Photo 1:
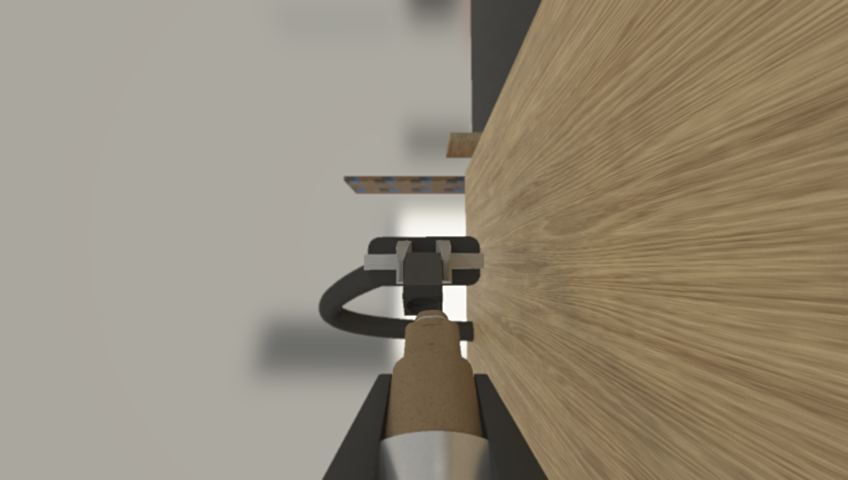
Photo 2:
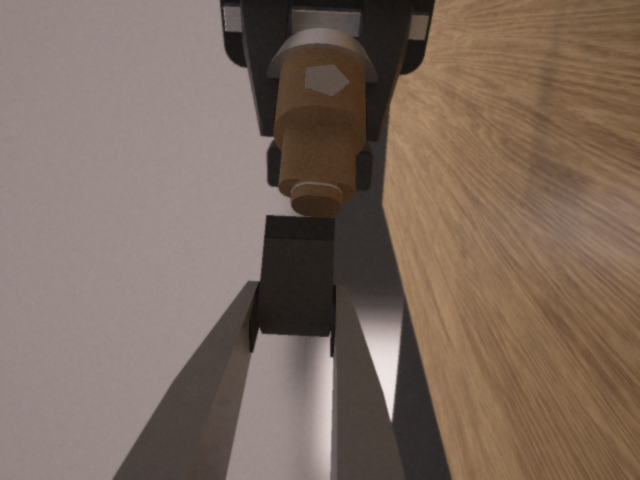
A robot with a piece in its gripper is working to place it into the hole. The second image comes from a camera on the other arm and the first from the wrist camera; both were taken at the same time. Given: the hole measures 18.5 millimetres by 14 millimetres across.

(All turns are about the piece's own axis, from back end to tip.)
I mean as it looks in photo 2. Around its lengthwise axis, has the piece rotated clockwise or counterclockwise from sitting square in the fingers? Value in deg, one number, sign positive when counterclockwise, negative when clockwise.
-4

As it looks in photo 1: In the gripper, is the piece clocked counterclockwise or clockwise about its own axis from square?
counterclockwise
